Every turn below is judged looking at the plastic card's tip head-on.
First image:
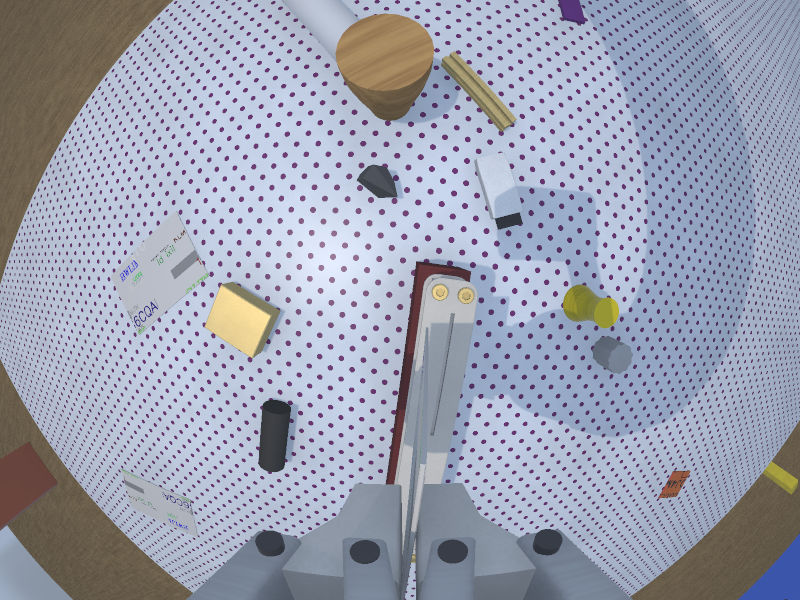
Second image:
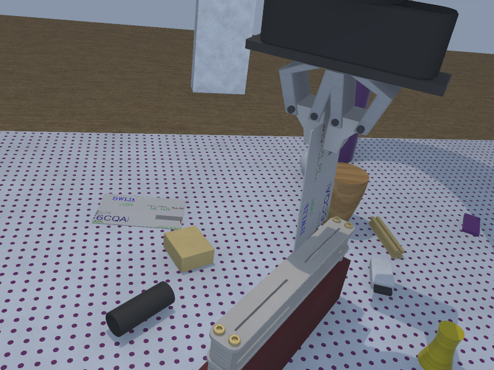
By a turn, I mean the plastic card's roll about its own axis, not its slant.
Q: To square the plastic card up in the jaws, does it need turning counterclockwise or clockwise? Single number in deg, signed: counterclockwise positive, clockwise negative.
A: -5
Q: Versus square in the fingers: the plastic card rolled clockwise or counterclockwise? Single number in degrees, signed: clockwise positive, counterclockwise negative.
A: -5
